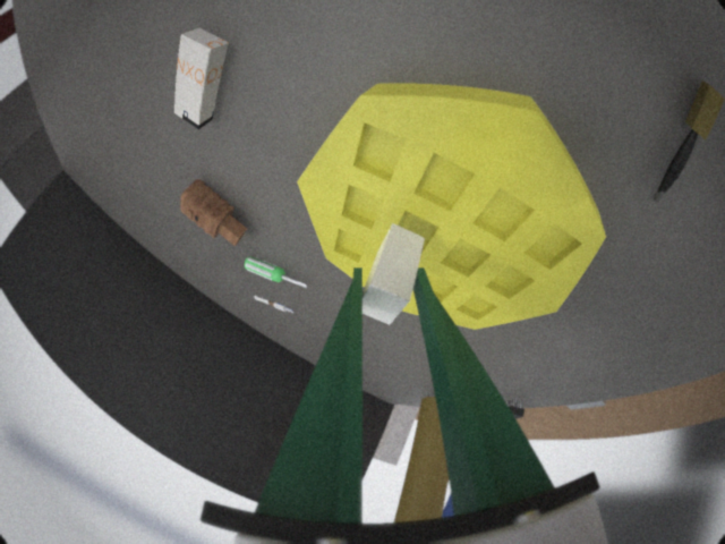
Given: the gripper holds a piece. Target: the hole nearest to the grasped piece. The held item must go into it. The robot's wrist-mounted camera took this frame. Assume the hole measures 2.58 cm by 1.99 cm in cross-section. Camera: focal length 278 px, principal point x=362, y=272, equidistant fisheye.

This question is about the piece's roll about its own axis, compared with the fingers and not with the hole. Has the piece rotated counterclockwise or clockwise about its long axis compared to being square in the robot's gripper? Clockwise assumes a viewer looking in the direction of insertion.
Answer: clockwise
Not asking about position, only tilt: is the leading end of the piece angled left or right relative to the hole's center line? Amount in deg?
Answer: left, 4 deg
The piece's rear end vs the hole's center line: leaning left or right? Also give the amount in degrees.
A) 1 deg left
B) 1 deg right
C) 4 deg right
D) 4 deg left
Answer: C
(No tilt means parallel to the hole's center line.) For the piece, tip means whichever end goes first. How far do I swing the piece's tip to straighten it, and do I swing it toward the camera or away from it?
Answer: 6°, toward the camera
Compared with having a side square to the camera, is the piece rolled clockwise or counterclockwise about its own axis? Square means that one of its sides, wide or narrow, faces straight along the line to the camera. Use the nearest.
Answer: clockwise
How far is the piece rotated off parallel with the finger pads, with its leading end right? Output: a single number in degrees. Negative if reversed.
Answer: 17
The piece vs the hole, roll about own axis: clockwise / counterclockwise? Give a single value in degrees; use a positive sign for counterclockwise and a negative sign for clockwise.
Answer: -2
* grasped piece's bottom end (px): x=400, y=245
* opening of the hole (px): x=413, y=233
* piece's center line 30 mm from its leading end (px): x=386, y=289
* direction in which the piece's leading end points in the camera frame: [0.30, -0.73, 0.62]
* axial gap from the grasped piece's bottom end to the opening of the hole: 12.0 mm
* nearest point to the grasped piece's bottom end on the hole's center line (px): x=407, y=248
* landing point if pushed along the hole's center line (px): x=406, y=229
